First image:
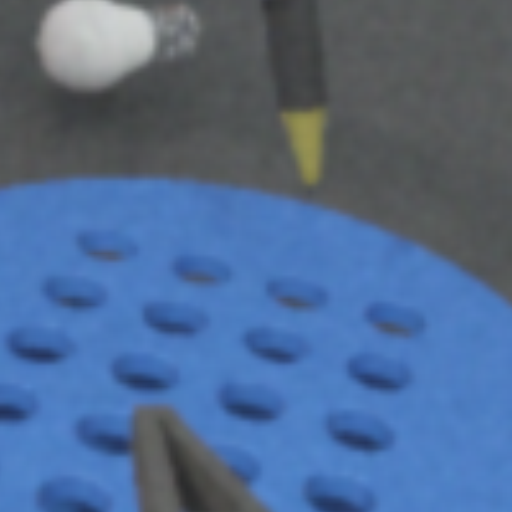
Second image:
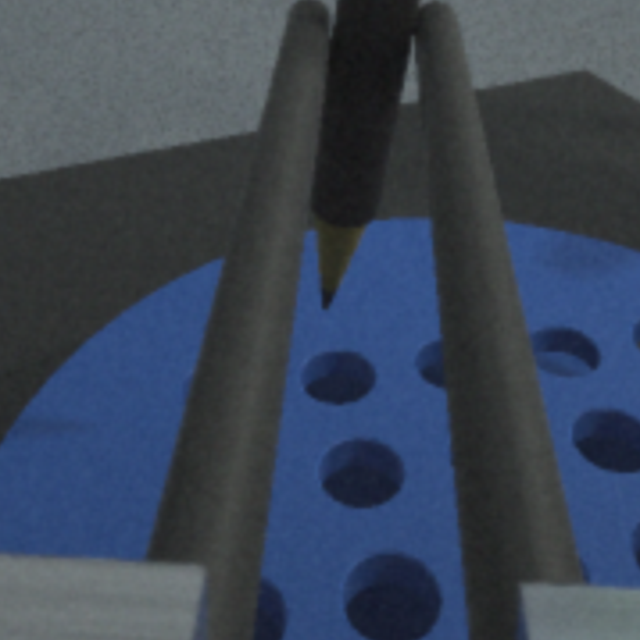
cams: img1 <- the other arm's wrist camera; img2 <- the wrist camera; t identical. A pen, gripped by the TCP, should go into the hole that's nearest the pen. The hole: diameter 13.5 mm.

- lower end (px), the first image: (314, 204)
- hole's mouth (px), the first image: (276, 342)
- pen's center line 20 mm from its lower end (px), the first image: (303, 112)
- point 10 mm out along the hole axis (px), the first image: (284, 300)
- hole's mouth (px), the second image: (360, 470)
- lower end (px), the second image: (325, 307)
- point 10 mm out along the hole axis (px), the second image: (361, 417)
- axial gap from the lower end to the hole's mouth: 29.5 mm
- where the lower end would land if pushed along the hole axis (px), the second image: (324, 467)
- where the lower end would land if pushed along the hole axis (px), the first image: (289, 331)

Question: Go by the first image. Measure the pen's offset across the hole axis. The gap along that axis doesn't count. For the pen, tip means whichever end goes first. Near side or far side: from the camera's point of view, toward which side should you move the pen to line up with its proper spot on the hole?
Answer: Near side

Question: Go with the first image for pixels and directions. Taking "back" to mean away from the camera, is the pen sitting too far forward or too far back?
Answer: too far back

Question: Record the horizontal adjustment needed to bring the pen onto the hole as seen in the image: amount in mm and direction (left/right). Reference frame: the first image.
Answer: 2.1 mm left

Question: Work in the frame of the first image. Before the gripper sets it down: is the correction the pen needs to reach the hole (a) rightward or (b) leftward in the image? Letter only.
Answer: b

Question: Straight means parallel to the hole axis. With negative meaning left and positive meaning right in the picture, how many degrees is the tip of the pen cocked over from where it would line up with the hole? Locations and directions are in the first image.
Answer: 15°
